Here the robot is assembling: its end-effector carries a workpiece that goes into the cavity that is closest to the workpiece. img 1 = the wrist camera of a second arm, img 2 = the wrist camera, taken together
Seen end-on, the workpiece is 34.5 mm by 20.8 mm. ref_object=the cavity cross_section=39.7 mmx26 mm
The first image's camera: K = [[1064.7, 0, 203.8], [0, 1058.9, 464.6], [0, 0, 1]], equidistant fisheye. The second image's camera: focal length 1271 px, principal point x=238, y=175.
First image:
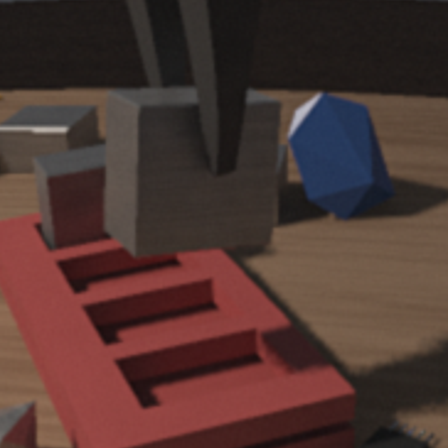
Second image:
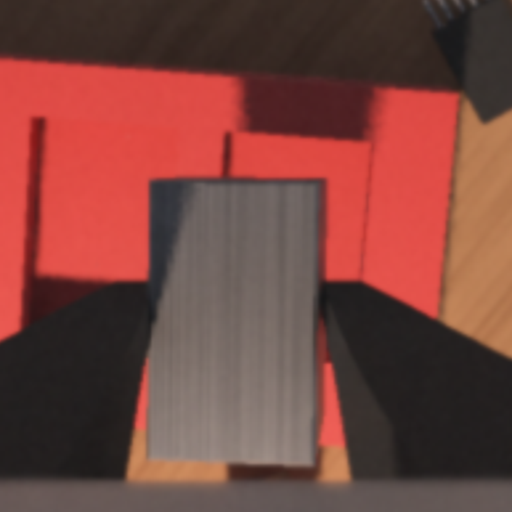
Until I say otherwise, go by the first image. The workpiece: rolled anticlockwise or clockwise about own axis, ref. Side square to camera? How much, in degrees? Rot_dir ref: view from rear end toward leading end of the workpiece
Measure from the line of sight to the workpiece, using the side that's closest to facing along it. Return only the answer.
24° anticlockwise

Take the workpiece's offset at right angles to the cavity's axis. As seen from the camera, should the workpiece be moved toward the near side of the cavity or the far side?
near

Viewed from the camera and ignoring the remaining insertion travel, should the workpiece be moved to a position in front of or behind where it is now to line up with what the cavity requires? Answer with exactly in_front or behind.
in_front

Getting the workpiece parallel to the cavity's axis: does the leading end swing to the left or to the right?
Right

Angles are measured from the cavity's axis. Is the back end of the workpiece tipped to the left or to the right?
right

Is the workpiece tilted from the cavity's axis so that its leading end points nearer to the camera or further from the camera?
Nearer

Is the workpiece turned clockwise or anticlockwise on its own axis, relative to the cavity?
Anticlockwise

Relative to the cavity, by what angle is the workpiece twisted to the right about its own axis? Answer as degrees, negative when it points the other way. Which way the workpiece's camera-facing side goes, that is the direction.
4
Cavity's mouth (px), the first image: x=202, y=366
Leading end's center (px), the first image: x=187, y=238
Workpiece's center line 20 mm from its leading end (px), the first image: x=190, y=157
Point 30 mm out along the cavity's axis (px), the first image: x=196, y=258
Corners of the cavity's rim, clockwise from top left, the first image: x=112, y=359, x=256, y=327, x=296, y=373, x=142, y=409
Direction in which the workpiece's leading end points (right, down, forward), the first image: [-0.04, 0.86, 0.50]
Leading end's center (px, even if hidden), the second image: x=256, y=292
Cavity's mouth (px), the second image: x=289, y=249
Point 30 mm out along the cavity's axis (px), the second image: x=288, y=288
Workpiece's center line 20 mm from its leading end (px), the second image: x=243, y=308
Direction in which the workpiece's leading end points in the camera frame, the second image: [0.10, -0.01, 1.00]
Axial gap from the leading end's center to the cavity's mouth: 33.4 mm
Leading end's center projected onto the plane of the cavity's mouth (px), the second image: x=262, y=249
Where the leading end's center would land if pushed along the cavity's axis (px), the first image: x=195, y=357
